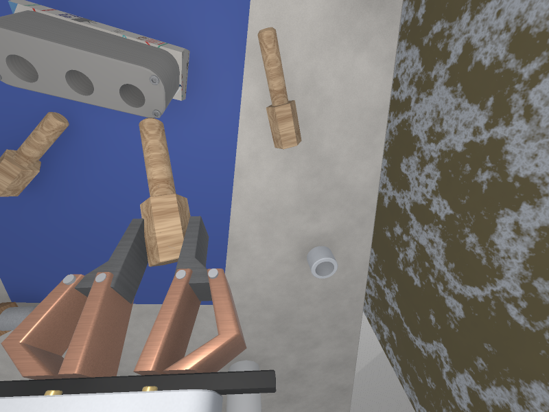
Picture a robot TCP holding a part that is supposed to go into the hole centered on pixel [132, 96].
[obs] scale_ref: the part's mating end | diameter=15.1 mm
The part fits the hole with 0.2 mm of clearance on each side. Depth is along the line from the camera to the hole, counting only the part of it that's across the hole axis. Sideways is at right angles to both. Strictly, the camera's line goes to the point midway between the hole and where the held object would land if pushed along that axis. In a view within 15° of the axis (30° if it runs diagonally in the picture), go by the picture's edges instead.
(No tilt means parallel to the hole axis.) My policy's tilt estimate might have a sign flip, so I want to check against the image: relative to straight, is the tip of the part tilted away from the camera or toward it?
The tip is tilted toward the camera.
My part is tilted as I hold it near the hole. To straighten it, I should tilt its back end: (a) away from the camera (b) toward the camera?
b
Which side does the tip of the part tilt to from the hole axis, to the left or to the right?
Left
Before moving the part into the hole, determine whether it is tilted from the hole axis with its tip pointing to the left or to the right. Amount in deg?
Left, 31.8°
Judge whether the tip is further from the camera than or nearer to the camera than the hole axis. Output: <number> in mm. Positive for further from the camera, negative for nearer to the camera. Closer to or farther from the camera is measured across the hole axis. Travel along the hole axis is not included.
1.6
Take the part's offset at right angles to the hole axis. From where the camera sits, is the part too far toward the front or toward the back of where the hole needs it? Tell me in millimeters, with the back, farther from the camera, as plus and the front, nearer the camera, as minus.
+1.6 mm
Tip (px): x=151, y=122
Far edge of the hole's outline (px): x=126, y=103
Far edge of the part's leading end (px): x=146, y=126
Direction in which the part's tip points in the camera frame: [-0.25, -0.94, 0.21]
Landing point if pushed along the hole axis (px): x=155, y=116
